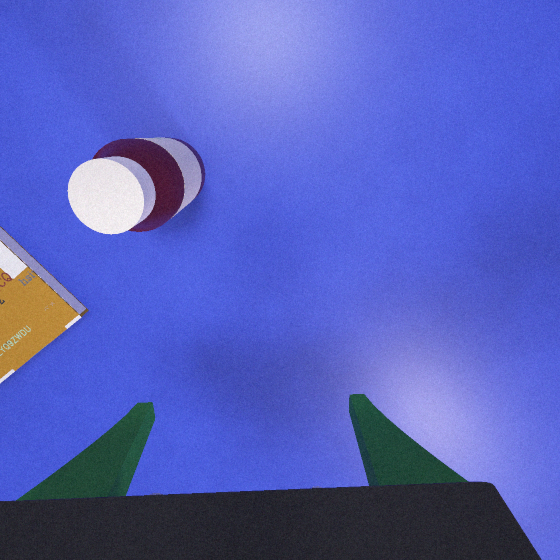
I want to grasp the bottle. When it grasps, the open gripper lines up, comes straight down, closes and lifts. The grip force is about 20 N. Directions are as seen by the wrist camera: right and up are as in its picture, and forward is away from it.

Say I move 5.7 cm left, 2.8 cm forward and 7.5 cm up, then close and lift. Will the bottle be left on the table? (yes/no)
no

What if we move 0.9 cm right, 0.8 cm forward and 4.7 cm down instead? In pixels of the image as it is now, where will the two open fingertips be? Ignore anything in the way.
[184, 530] and [368, 522]

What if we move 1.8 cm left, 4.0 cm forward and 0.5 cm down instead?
[142, 390] and [292, 384]

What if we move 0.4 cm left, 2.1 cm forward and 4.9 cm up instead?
[161, 269] and [330, 263]

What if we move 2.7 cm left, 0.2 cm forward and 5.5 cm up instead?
[80, 251] and [273, 245]

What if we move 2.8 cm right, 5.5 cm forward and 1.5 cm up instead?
[247, 341] and [386, 335]

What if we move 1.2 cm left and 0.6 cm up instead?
[119, 392] and [314, 384]

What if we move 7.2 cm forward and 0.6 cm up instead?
[197, 354] and [325, 349]

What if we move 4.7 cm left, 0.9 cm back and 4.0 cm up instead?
[0, 297] and [209, 289]
